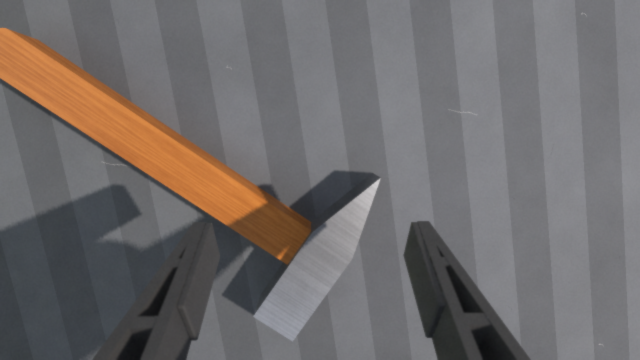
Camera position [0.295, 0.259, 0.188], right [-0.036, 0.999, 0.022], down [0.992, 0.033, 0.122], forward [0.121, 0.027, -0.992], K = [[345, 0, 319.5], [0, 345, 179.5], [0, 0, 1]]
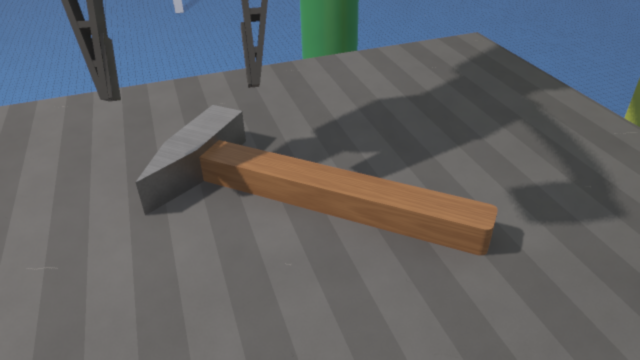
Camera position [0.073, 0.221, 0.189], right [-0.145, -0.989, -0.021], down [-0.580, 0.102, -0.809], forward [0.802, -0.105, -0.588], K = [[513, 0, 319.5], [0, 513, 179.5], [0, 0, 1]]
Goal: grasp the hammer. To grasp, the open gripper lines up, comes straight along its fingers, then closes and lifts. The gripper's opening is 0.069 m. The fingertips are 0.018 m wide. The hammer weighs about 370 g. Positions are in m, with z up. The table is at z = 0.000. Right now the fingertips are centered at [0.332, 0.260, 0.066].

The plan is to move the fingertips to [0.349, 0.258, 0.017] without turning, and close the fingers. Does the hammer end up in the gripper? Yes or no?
No
